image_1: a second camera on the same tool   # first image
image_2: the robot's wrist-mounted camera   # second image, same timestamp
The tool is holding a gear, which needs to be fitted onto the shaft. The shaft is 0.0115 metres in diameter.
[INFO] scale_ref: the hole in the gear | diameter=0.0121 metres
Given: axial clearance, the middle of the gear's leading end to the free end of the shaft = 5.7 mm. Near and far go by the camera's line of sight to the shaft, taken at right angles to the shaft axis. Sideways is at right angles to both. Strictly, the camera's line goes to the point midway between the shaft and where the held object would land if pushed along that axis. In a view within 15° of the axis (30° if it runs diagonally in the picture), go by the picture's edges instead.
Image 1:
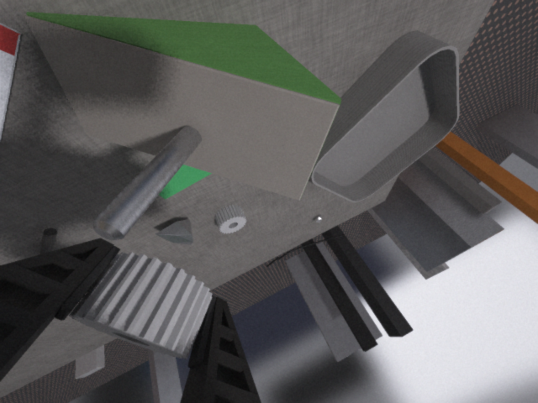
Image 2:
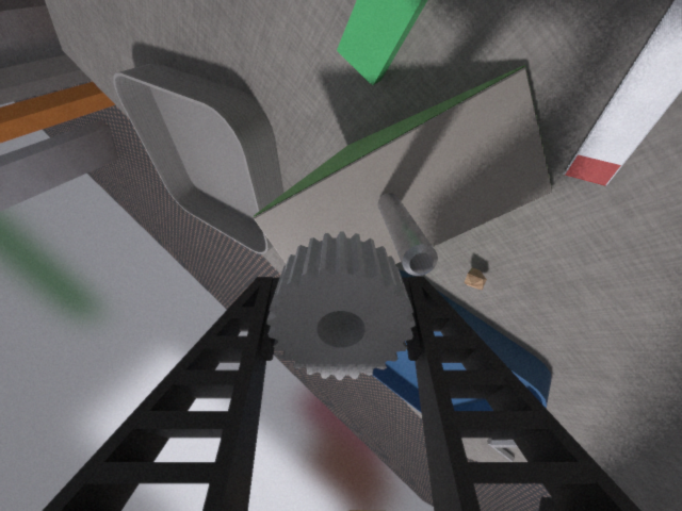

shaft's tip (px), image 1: [104, 234]
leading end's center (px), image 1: [164, 279]
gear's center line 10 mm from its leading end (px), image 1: [148, 308]
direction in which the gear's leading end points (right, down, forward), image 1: [0.24, -0.71, 0.66]
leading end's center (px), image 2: [340, 286]
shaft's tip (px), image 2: [421, 263]
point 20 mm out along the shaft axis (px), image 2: [442, 300]
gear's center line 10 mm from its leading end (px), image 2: [340, 306]
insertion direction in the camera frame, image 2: [0.00, -0.44, 0.90]
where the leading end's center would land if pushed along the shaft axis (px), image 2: [340, 276]
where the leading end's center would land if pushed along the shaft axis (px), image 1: [173, 265]
